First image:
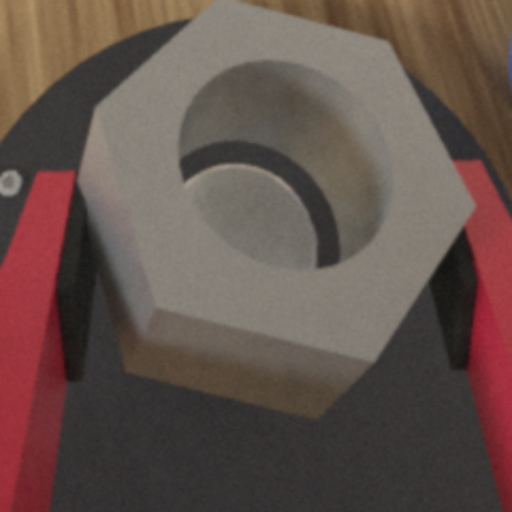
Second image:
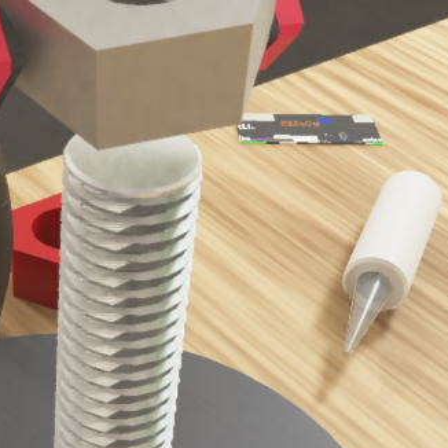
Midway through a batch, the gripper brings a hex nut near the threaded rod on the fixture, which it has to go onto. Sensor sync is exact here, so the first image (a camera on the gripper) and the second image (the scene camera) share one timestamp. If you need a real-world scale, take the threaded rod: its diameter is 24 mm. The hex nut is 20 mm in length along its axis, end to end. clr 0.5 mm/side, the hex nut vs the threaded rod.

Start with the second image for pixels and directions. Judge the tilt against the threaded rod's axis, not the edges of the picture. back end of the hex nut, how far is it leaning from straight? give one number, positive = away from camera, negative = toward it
-16°
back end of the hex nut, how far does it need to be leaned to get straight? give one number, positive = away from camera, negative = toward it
+16°
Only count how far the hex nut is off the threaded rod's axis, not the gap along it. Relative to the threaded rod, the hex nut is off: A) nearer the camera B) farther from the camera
B
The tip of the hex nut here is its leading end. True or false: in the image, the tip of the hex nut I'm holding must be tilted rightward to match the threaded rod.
False
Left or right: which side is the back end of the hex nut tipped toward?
Left
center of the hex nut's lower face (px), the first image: [245, 232]
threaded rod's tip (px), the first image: [236, 245]
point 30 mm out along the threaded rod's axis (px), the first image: [253, 203]
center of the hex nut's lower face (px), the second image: [137, 50]
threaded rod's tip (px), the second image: [133, 152]
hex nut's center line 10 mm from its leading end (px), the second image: [139, 1]
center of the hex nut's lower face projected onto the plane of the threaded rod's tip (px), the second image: [131, 149]
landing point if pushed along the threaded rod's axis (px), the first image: [235, 254]
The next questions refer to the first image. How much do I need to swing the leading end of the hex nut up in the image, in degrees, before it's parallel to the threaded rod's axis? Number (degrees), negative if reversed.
14
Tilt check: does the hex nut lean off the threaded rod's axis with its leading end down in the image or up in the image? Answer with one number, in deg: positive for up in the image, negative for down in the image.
-14
